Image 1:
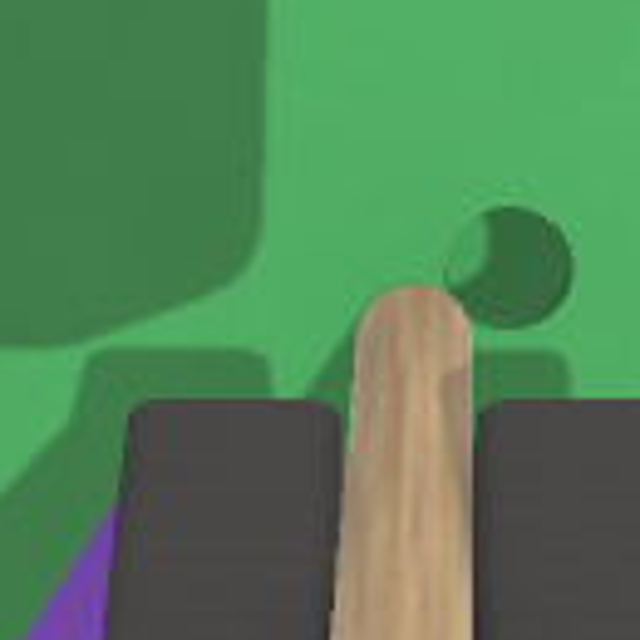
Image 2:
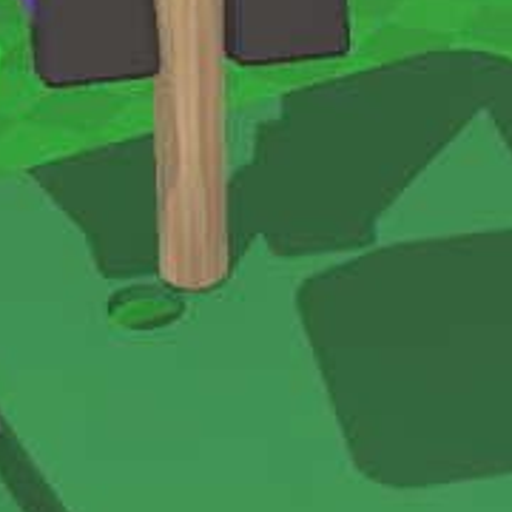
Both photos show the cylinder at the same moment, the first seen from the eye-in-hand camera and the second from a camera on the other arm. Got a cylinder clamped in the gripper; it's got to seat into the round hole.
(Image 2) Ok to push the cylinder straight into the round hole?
No. Shift the cylinder 4 mm left and 4 mm towards the camera. Then slide it straight in.
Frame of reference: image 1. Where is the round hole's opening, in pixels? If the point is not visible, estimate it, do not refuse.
[508, 269]
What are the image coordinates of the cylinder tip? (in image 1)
[414, 335]
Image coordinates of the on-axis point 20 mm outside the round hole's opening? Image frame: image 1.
[519, 439]
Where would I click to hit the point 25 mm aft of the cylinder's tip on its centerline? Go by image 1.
[405, 565]
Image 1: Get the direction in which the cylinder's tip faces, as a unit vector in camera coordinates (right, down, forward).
[-0.08, -0.17, 0.98]
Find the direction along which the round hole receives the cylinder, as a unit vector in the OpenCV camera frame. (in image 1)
[-0.09, -0.17, 0.98]
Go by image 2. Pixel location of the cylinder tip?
[193, 273]
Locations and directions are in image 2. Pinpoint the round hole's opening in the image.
[145, 305]
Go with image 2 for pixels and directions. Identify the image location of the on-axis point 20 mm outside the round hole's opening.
[133, 77]
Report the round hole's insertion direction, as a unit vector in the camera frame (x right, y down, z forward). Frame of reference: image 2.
[0.03, 0.86, 0.51]
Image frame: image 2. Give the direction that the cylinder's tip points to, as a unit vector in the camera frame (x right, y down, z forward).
[0.02, 0.86, 0.51]
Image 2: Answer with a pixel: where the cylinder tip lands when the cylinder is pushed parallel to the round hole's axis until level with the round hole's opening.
[193, 274]
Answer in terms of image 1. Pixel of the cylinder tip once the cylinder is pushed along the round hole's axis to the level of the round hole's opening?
[414, 334]
